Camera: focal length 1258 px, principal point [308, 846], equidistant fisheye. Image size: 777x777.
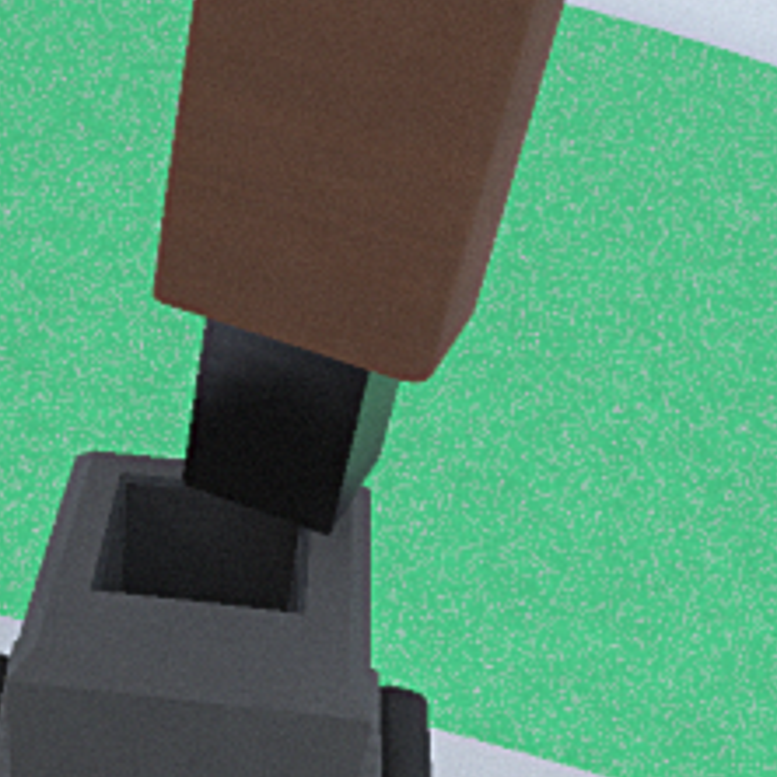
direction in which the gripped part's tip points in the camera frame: [-0.18, 0.62, 0.76]
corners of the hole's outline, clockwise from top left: [126, 476], [304, 497], [298, 608], [98, 586]
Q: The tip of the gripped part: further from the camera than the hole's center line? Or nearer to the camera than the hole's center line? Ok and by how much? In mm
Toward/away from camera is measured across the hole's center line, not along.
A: 8.6 mm further
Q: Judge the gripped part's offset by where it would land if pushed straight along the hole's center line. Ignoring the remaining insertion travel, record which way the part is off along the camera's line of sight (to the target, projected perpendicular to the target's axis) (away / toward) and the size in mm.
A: Away, 8.6 mm
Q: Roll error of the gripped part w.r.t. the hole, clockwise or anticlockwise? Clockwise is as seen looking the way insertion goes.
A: clockwise
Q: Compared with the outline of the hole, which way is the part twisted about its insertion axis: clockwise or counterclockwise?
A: It's twisted clockwise.
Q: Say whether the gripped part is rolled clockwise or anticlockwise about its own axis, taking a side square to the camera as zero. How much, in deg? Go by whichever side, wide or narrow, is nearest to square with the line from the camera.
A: 15 degrees clockwise
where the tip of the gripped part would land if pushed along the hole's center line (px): [282, 478]
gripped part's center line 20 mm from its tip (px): [334, 228]
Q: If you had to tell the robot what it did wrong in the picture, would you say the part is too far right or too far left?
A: I'd say it's too far right.
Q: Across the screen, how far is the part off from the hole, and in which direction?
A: 4.7 mm to the right
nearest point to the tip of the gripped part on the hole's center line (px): [207, 533]
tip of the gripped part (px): [283, 473]
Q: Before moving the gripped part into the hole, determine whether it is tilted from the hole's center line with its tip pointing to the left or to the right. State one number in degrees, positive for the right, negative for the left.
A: -3
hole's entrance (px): [207, 538]
